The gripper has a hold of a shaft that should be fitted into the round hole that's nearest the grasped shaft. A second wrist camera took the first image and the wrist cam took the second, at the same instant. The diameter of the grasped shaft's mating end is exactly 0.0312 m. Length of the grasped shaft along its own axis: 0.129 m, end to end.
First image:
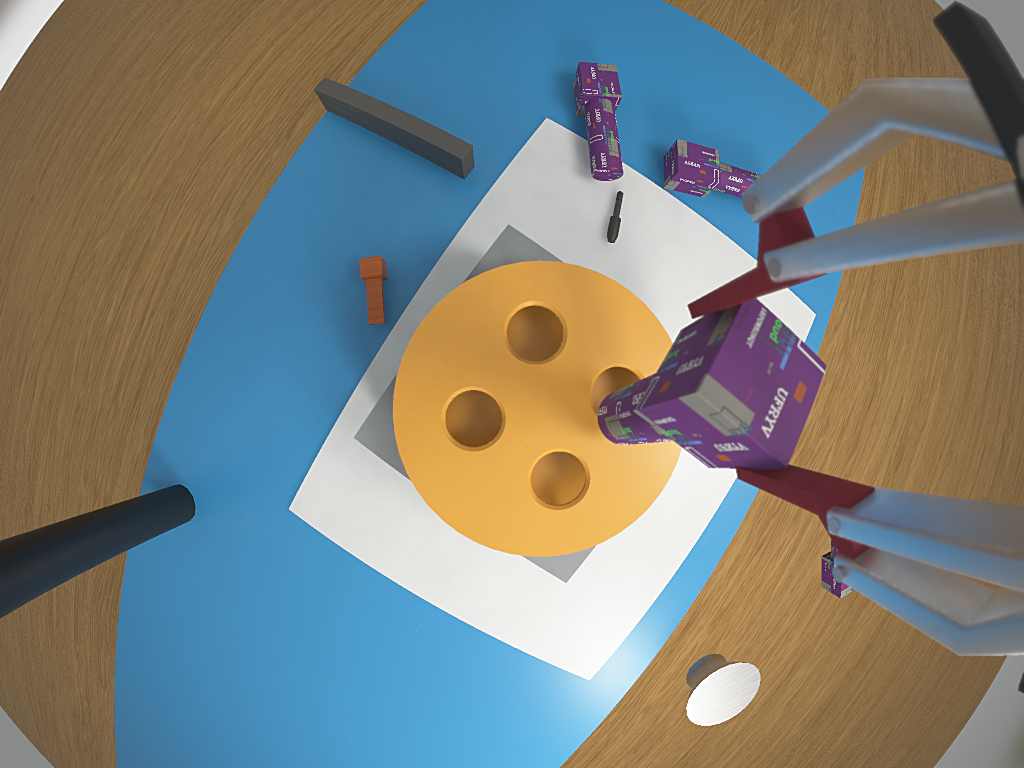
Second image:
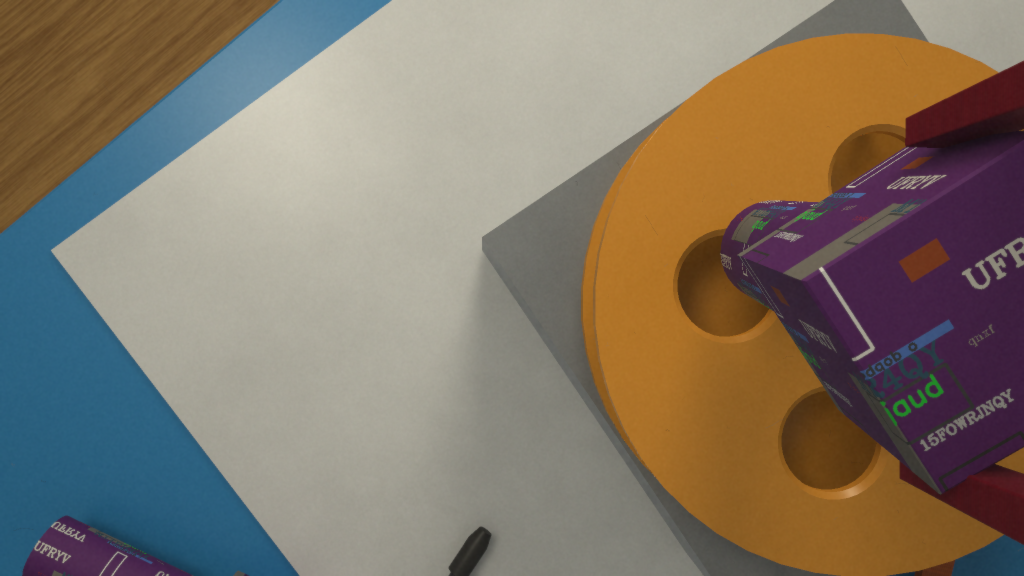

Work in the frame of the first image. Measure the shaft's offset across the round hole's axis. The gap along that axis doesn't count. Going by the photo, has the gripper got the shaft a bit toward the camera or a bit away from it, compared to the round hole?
A bit toward the camera, 1.0 mm.
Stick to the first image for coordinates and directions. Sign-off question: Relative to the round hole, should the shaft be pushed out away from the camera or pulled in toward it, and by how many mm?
Out away from the camera, 1.0 mm
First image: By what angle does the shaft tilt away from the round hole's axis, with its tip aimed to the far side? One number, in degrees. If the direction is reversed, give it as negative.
-2
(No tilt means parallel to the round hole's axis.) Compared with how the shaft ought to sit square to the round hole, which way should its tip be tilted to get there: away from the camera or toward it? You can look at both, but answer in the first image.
Away from the camera
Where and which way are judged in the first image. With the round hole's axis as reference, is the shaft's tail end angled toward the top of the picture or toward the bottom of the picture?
Up
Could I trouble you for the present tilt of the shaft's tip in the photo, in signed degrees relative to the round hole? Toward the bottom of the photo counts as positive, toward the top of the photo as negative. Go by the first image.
+10°
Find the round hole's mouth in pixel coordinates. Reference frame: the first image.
[619, 394]
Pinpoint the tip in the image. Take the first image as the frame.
[623, 417]
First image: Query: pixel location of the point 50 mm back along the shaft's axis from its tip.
[661, 407]
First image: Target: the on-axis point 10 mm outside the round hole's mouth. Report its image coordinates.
[624, 394]
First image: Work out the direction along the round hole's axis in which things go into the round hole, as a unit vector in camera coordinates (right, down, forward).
[-0.04, 0.00, 1.00]
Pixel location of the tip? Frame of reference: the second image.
[771, 250]
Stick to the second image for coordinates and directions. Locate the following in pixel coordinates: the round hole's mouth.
[729, 286]
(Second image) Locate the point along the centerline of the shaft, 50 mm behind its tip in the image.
[822, 266]
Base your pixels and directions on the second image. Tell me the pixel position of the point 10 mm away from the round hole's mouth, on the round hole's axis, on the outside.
[739, 285]
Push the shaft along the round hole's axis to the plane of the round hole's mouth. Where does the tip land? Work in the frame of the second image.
[751, 253]
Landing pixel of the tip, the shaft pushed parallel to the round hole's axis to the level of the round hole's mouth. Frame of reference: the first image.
[614, 415]
